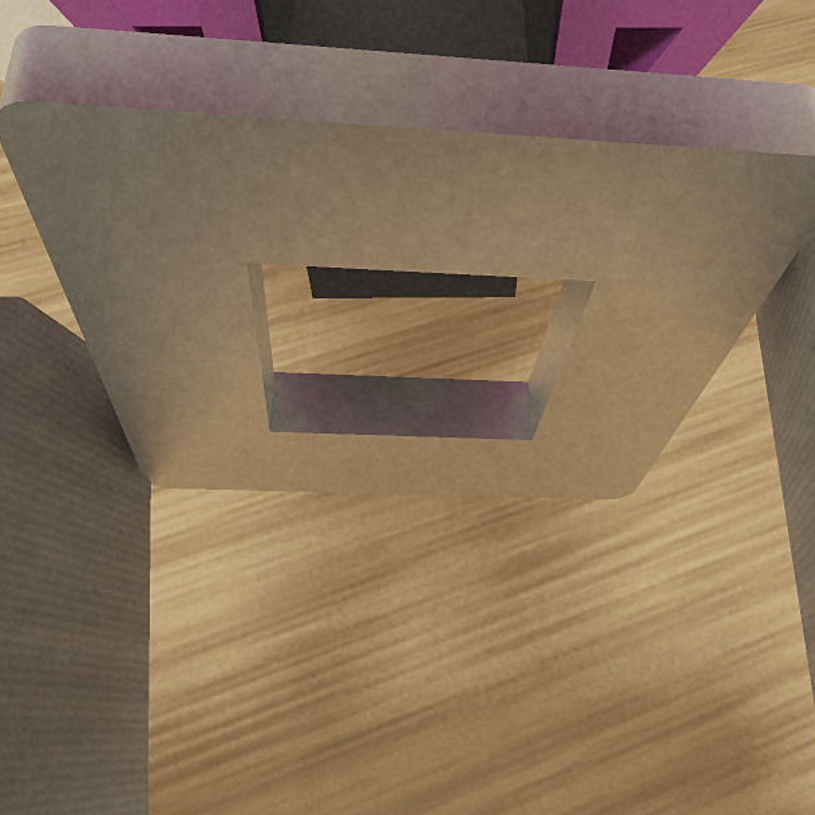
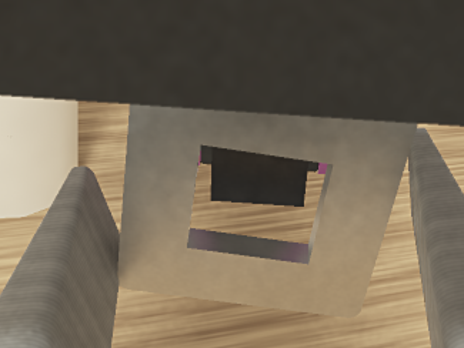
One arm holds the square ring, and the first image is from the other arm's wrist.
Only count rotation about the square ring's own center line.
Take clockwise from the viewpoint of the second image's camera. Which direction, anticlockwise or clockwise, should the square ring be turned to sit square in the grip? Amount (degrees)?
17.9° anticlockwise

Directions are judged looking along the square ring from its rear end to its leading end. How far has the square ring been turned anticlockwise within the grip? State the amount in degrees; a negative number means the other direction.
-17.9

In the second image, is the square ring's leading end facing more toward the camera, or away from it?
away
